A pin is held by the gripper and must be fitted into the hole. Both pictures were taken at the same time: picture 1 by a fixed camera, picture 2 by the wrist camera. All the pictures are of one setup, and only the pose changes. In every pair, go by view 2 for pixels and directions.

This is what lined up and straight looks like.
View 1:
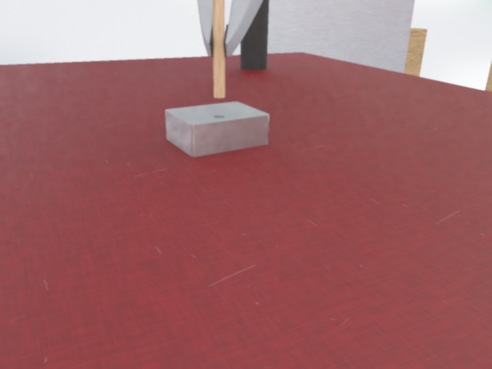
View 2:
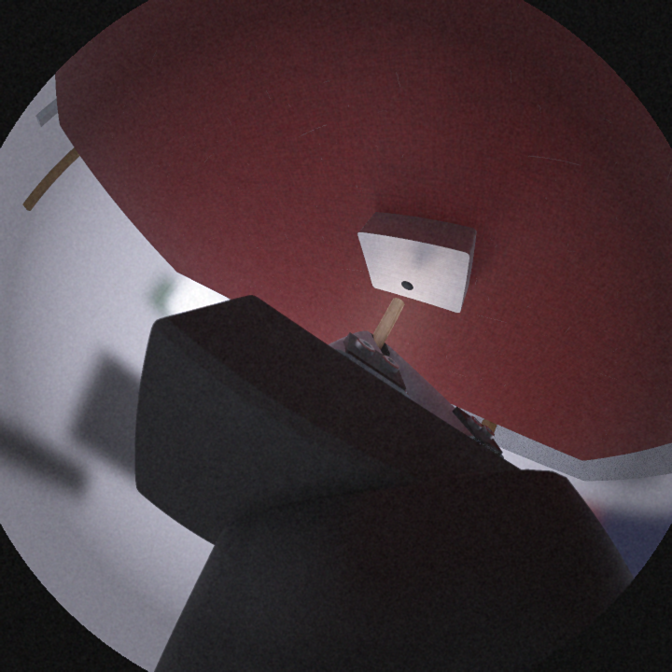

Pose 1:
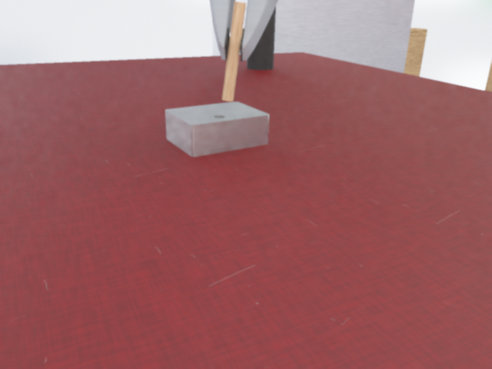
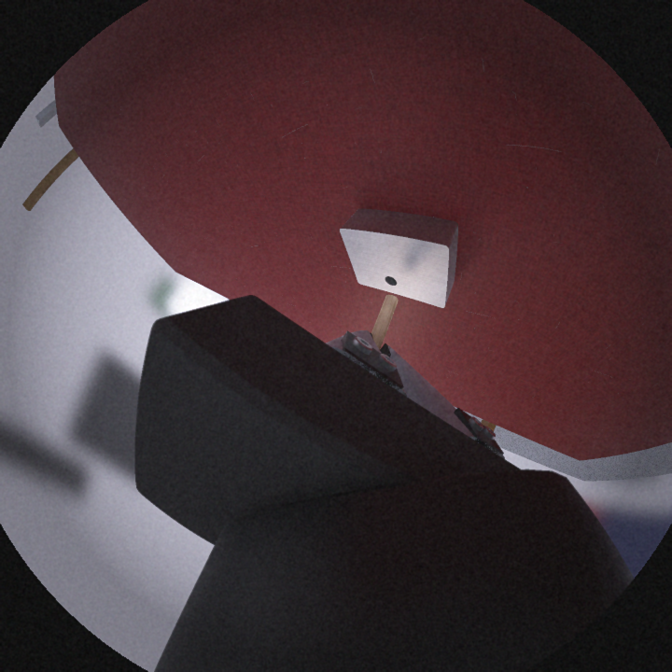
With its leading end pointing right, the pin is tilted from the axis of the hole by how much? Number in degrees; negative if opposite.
-7
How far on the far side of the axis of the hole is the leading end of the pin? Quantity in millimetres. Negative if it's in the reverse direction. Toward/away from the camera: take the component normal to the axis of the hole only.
-1.5
